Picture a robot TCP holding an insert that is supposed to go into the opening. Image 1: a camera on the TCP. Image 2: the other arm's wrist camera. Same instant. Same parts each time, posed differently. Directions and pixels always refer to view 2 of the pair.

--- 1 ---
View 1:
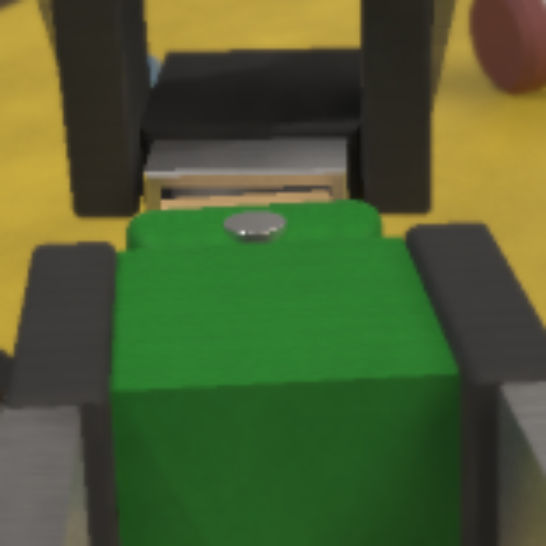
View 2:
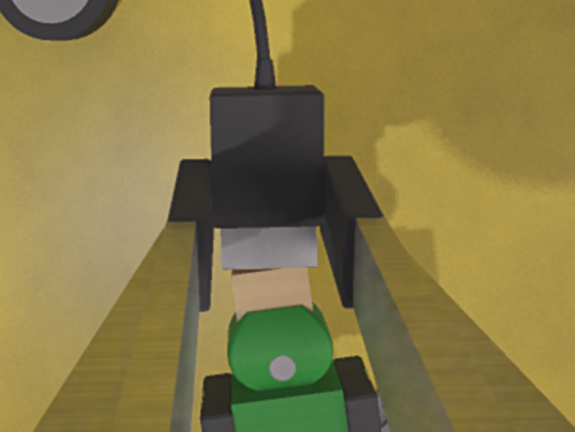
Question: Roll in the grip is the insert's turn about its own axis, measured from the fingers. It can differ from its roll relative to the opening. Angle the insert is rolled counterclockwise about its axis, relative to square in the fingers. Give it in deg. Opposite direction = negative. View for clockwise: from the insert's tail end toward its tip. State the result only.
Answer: 0
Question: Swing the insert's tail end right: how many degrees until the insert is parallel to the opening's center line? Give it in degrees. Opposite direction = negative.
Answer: -7
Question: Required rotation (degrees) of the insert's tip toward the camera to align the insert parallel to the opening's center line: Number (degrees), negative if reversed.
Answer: 2
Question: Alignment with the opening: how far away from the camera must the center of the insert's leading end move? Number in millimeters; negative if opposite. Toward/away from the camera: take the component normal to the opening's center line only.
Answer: -0.1
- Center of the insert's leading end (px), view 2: (267, 266)
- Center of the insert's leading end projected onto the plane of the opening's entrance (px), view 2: (267, 260)

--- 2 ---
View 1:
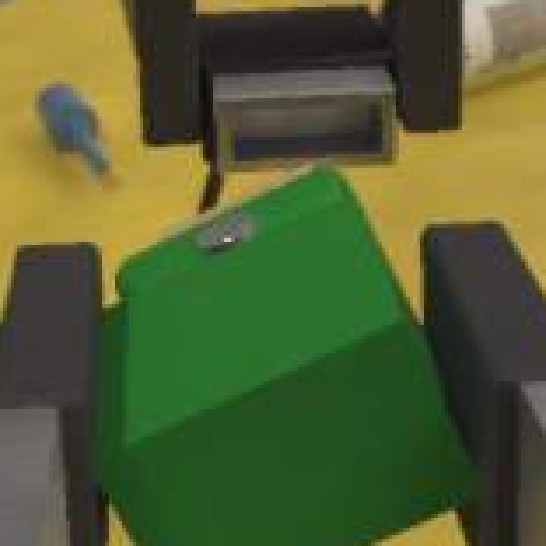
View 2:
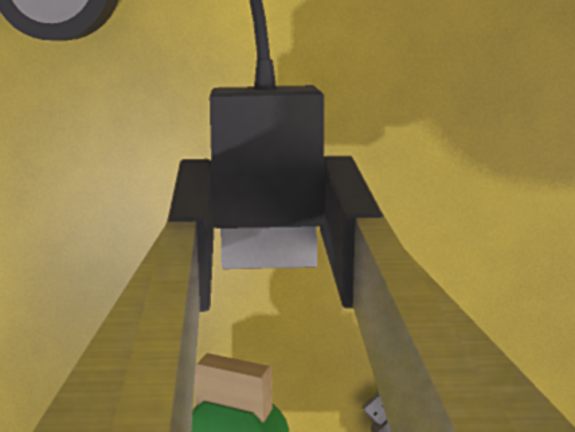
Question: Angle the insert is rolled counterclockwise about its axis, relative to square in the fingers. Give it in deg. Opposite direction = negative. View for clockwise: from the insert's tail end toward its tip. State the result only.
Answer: 24
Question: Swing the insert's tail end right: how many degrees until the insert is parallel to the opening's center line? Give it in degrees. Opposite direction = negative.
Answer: 0
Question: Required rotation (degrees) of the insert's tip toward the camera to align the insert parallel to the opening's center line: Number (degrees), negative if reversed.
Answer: 0
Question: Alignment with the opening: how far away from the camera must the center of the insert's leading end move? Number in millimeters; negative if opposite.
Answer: -1.2
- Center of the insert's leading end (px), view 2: (232, 364)
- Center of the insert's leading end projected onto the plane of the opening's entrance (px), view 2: (230, 259)

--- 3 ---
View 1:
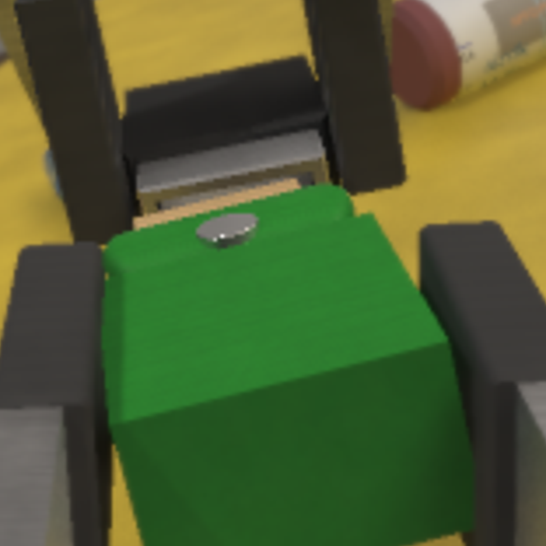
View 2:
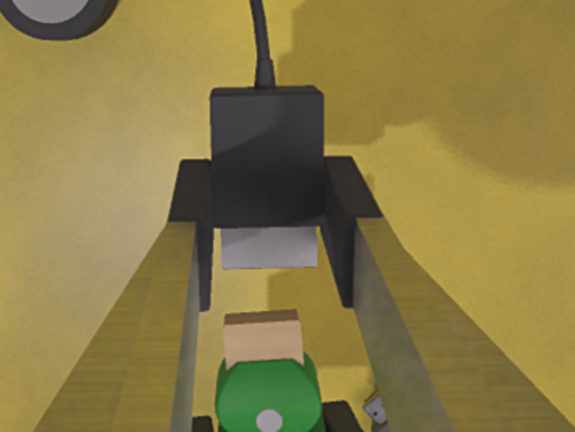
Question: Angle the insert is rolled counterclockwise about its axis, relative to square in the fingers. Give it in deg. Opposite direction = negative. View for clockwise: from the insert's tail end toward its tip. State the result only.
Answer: 10
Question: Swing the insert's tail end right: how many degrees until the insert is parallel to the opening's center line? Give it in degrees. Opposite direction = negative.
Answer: -4
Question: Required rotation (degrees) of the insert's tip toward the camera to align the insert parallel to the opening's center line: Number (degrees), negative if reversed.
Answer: -1
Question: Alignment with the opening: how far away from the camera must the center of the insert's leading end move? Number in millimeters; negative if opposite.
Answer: 3.2
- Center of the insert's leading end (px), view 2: (261, 316)
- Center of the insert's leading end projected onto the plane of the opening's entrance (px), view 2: (260, 267)

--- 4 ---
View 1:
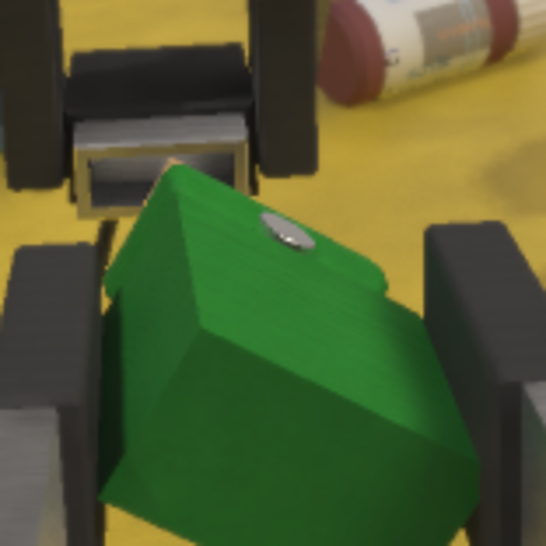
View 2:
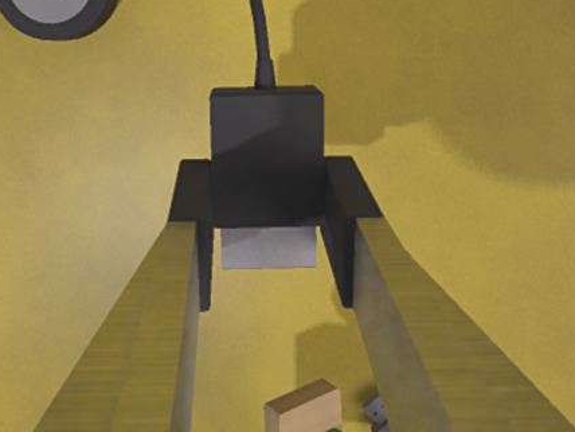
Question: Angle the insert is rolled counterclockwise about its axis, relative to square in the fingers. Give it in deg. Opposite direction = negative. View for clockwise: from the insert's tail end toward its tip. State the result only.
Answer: -32
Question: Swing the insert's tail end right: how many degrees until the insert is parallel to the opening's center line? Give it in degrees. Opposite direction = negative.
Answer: -3
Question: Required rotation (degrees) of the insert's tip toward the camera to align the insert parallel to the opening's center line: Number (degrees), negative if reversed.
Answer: 0
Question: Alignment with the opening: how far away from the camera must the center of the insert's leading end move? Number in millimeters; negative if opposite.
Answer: 5.0
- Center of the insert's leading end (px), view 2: (302, 395)
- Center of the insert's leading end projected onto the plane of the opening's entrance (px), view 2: (300, 270)
